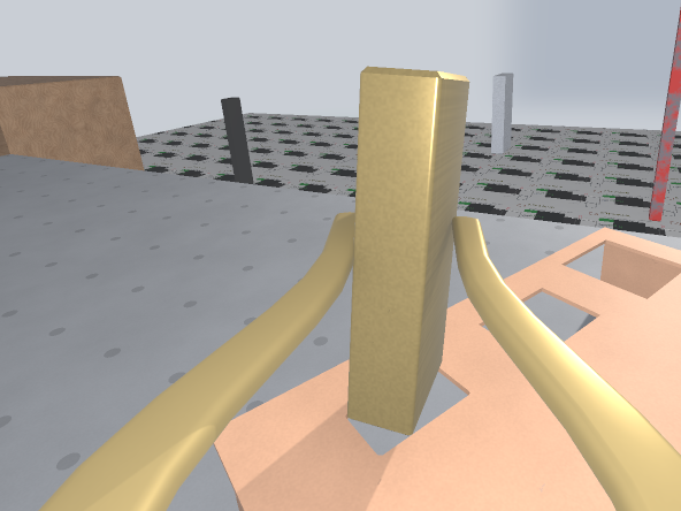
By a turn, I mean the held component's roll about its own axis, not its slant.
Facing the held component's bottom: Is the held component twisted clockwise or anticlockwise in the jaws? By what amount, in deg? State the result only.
anticlockwise, 17 degrees
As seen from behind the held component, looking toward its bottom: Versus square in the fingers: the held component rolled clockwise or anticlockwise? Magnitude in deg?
clockwise, 17 degrees
